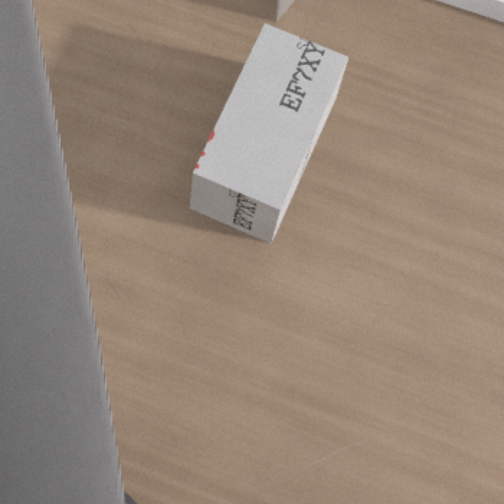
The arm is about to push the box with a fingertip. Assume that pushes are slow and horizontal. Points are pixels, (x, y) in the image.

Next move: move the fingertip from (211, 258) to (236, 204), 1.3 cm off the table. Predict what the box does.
It slides along with almost no turn.
